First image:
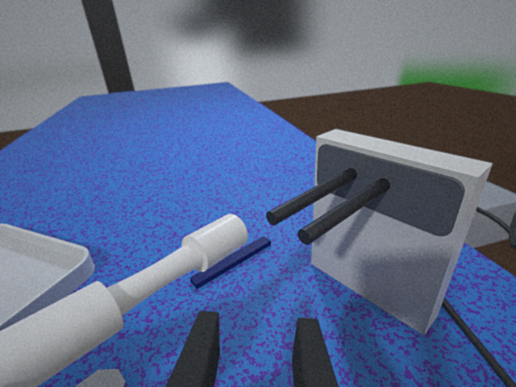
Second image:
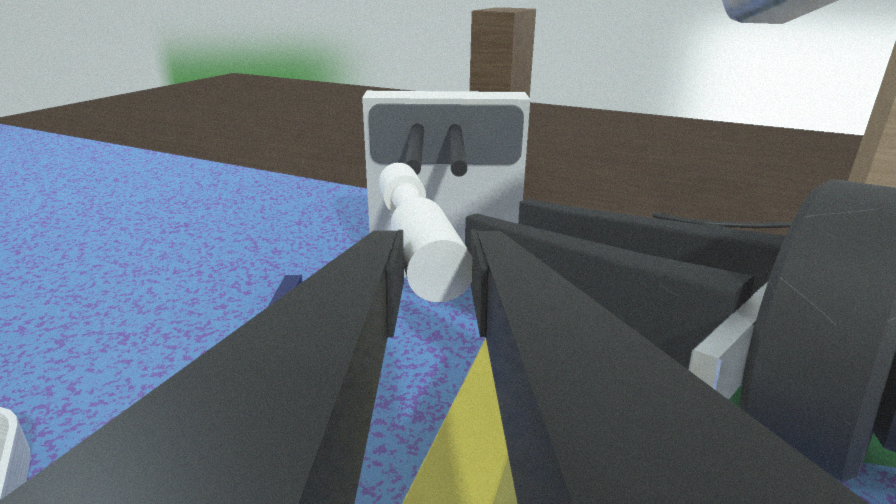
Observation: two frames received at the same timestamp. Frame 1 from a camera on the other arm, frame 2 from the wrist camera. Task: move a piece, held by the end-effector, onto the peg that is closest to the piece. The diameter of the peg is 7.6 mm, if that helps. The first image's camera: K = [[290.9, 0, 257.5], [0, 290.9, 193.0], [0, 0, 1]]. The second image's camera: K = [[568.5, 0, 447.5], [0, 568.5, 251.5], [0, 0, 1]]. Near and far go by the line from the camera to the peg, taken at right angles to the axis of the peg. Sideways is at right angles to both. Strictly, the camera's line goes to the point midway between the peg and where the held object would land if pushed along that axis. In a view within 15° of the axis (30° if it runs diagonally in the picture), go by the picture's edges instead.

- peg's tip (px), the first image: [271, 218]
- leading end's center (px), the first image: [235, 229]
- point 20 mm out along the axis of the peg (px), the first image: [238, 236]
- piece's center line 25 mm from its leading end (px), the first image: [192, 255]
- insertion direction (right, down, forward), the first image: [0.75, -0.36, 0.56]
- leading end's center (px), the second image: [398, 181]
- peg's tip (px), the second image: [412, 168]
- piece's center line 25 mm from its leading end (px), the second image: [405, 196]
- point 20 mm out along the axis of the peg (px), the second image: [410, 183]
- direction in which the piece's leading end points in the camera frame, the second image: [-0.19, -0.34, 0.92]
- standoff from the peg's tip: 17.9 mm
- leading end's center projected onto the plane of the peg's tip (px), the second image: [400, 168]
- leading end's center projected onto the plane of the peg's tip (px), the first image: [263, 214]
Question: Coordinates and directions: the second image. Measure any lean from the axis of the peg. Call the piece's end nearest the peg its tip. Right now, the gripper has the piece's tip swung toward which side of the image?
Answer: Left
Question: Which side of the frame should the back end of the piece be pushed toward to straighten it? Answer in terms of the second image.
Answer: Left
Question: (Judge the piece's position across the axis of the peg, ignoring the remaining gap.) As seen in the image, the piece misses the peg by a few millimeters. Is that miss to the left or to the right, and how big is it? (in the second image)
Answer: To the left, 5.2 mm
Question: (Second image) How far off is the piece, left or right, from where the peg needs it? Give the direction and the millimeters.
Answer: 5.2 mm left
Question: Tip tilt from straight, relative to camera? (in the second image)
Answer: 7.5° away from the camera.
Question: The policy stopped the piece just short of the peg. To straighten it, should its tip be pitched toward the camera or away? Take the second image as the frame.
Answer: Its tip should be pitched toward the camera.
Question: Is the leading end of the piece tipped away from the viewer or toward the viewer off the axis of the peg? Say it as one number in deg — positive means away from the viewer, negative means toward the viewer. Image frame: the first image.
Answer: 11.4
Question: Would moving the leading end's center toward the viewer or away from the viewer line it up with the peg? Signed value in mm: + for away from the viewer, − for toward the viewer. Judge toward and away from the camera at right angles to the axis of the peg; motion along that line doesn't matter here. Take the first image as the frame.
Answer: -3.9
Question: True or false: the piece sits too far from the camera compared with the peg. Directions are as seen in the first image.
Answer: True
